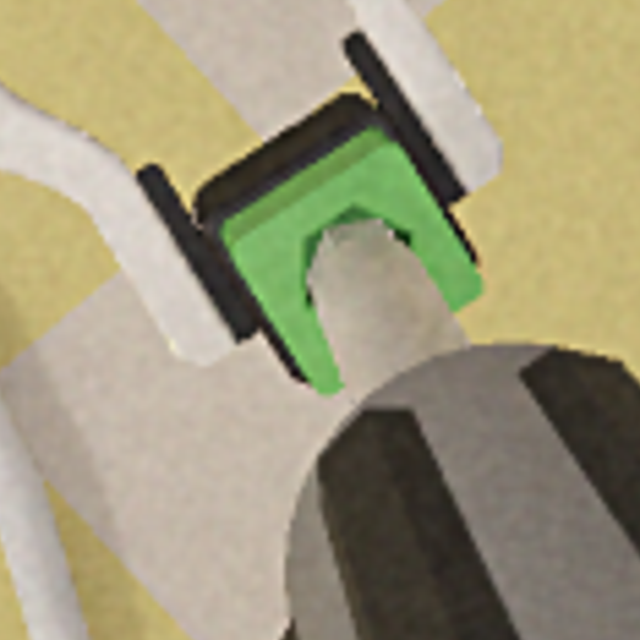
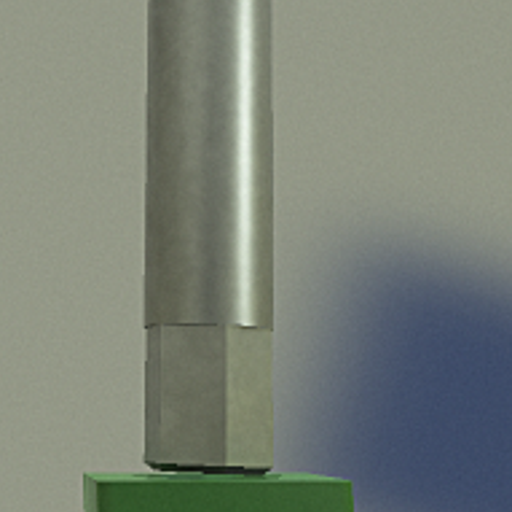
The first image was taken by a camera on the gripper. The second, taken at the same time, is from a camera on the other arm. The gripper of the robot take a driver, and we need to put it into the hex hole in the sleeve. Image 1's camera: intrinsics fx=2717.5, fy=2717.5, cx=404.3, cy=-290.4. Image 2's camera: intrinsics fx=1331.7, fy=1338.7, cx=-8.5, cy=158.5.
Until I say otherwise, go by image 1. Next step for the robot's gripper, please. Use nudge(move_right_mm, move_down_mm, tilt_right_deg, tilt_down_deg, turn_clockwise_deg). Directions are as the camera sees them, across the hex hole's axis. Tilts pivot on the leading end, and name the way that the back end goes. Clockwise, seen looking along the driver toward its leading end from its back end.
nudge(0.0, 0.1, 2, -1, -23)
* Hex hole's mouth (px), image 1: (358, 269)
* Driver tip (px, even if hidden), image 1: (359, 269)
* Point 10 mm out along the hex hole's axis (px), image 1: (373, 289)
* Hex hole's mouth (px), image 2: (208, 476)
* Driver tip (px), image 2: (207, 472)
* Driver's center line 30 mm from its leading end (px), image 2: (209, 59)
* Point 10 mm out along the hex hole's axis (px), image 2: (204, 332)
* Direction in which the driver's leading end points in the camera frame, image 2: [-0.04, 0.98, -0.20]
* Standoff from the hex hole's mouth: 0.3 mm
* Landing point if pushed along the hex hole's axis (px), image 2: (207, 476)
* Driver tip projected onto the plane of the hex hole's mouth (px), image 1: (359, 268)
